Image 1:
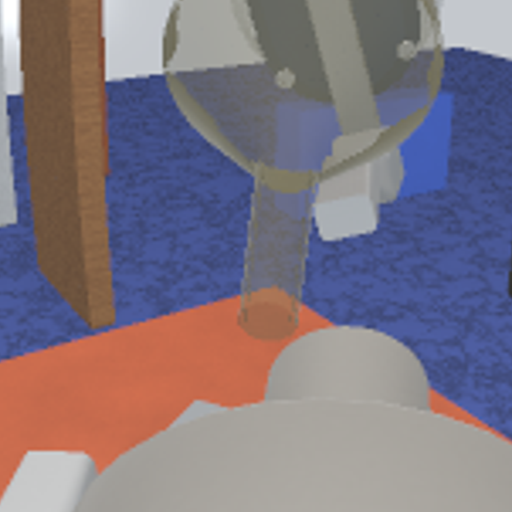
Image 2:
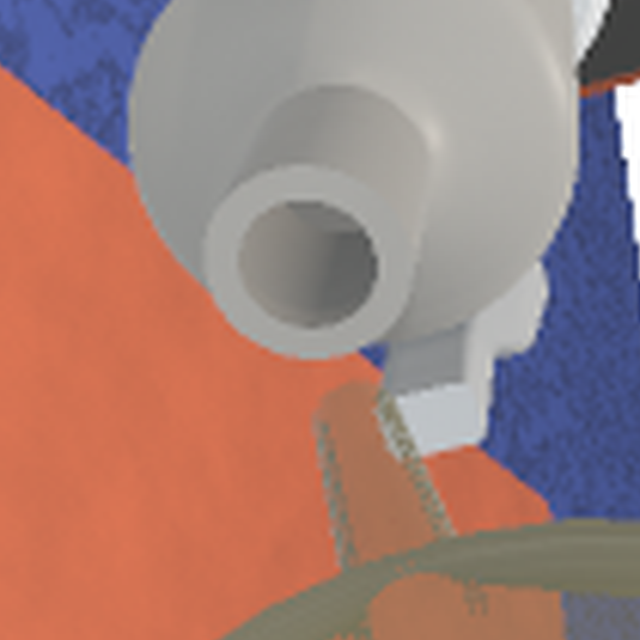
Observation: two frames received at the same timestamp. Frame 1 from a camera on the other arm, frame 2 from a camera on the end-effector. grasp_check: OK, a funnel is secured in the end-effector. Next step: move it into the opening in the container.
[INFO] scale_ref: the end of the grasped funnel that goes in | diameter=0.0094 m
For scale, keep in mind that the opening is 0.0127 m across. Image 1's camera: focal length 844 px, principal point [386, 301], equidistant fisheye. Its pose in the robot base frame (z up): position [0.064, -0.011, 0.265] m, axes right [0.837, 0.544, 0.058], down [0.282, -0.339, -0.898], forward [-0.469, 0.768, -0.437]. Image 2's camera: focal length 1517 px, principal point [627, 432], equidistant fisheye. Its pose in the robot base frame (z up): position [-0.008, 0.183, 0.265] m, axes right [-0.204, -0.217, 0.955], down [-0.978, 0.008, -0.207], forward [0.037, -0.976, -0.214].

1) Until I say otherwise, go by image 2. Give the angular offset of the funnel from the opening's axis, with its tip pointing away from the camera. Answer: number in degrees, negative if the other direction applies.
7.7
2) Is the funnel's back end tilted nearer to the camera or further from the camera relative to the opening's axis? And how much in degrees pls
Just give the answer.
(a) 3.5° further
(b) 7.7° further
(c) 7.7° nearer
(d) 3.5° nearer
c
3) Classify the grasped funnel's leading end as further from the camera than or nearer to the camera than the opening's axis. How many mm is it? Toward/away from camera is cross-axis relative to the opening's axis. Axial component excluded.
further, 7.6 mm
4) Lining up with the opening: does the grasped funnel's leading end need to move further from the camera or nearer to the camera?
nearer
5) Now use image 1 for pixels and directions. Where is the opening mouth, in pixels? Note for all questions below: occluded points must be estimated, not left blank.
[347, 392]
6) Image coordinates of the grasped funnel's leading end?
[268, 322]
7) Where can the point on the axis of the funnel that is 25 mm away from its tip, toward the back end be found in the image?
[283, 195]
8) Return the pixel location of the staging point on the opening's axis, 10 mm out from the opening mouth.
[350, 343]
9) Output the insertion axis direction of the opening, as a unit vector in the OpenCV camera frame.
[0.00, 0.54, -0.84]
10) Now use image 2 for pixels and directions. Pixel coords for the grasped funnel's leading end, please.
[356, 420]
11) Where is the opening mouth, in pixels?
[307, 265]
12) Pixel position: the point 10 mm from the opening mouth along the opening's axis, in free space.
[290, 315]
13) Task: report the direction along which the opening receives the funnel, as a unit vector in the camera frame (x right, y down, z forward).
[-0.05, -0.52, 0.85]
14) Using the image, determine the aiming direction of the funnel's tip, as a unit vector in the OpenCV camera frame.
[-0.29, -0.45, 0.85]
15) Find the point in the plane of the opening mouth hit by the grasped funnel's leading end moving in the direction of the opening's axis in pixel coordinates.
[370, 359]
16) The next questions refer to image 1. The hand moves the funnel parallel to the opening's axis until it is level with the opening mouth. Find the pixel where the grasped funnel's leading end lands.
[257, 375]
